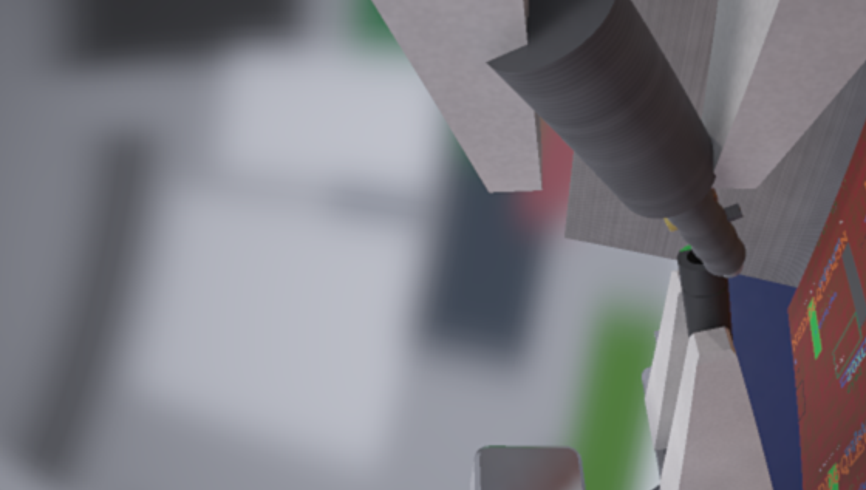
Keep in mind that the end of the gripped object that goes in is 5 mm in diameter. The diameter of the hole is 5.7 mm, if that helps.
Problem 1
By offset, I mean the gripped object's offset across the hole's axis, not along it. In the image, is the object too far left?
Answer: No
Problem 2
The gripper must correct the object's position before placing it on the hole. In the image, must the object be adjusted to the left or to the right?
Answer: To the left
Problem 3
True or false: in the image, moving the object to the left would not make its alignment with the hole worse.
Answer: True
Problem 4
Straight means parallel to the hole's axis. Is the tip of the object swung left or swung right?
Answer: It's swung right.
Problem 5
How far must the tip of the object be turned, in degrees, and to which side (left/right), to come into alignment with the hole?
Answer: 13 degrees, left
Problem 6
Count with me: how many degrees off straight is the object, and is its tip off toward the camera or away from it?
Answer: 31 degrees, away from the camera.
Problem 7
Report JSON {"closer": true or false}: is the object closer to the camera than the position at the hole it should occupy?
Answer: {"closer": true}
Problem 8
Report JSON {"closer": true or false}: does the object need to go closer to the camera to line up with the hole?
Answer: {"closer": false}
